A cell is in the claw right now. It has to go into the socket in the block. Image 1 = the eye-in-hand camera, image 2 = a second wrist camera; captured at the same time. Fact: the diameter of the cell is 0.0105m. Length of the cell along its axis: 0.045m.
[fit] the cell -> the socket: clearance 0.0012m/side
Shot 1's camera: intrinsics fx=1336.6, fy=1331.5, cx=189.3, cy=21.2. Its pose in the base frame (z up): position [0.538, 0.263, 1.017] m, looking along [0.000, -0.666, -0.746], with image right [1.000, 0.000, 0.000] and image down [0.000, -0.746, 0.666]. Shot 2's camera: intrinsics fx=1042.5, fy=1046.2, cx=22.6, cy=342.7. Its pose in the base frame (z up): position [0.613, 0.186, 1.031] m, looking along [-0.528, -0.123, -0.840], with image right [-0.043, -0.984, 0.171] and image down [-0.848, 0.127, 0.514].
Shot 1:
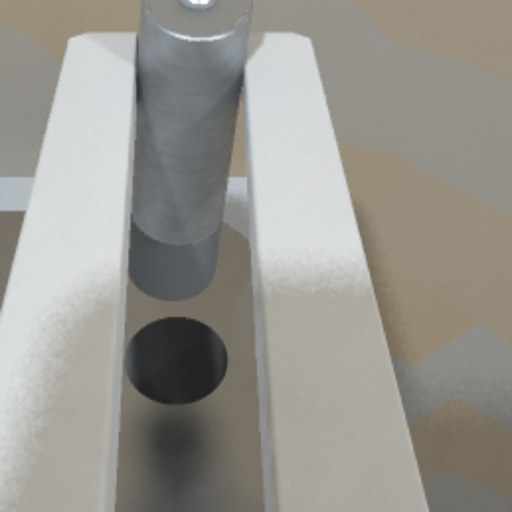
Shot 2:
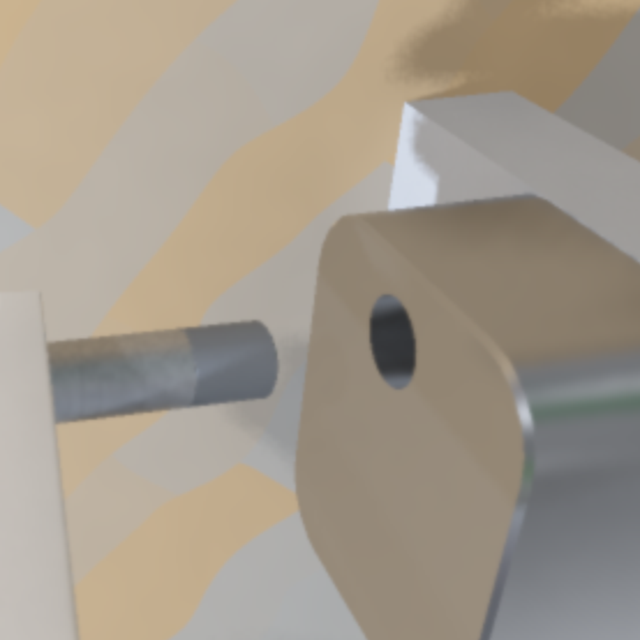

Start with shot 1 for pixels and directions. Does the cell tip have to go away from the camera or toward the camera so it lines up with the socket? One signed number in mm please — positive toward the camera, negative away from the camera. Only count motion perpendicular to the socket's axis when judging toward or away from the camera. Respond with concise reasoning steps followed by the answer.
Shot 1: leading end at (170, 264), socket at (176, 359)
Shot 2: leading end at (261, 358), socket at (391, 341)
Let g be the gap along the axis, d the offset away from shot 1's camera, and s the offset to the right in shot 1
s ≈ -0.5 mm
In shot 1 it looks 10.8 mm out along the axis: 0.56 g + 0.83 d = 10.8
In shot 2 it looks 16.6 mm out along the axis: 0.9 g + 0.37 d - 0.25 s = 16.6
Solving: g = 17.9 mm, d = 0.9 mm
So: 0.9
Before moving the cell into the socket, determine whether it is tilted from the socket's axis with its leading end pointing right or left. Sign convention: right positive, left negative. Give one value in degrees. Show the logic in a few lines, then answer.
Leading end at (170, 264)
30 mm back along its center line: (187, 96)
If it were straight, that would be at (168, 81)
The difference has a component of 19.3 px right
At about 9.86 px/mm, that's 19.3 / 9.86 = 2.0 mm
Its back end leans asin(2.0 / 30) = 4° that way, so its leading end points left
So: -4
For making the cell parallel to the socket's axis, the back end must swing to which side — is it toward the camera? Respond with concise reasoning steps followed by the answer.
If it were straight, the cell would be seen about 38° from end-on
It's seen about 34° from end-on
Its back end leans 38 - 34 = 4° toward the camera, so its leading end points away from the camera
So: No
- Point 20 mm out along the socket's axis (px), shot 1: (175, 260)
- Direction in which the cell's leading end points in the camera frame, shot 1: [-0.07, 0.70, 0.71]
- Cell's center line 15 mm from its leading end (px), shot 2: (156, 371)
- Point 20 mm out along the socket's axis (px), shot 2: (250, 361)
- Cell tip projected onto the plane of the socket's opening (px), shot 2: (388, 341)
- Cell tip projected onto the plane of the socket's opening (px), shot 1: (172, 353)
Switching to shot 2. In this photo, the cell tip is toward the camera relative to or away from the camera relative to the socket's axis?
Away
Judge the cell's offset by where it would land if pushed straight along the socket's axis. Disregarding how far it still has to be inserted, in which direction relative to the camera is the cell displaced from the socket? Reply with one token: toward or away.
away
